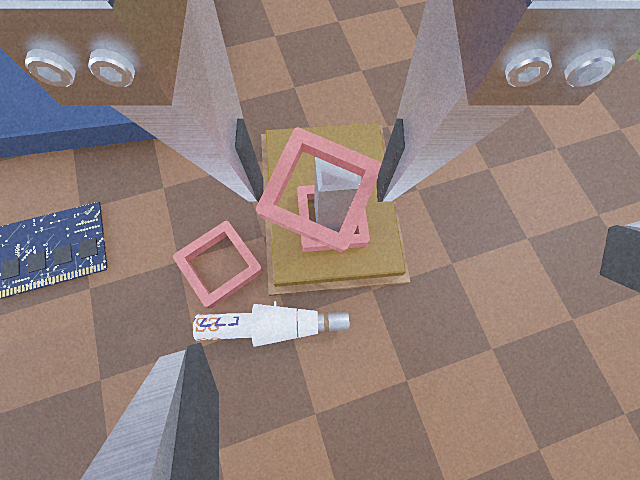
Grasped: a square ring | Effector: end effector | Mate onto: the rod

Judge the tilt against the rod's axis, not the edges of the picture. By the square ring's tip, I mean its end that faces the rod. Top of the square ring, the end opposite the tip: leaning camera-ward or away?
Camera-ward
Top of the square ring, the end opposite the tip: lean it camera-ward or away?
Away
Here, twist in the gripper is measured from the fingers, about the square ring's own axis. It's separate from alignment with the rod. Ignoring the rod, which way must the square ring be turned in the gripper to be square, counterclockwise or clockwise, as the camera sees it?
It must be turned counterclockwise in the gripper.
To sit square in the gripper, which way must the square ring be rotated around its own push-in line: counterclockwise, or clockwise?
It must be rotated counterclockwise, by 24 degrees.
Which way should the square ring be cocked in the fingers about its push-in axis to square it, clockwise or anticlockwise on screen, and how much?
anticlockwise, 24°
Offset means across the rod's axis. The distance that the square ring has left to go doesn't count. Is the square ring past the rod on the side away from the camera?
No
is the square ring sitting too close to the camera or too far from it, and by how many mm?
too close to the camera, 14.6 mm
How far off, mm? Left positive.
6.6 mm
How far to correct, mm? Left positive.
-6.6 mm
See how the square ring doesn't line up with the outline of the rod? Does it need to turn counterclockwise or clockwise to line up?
counterclockwise
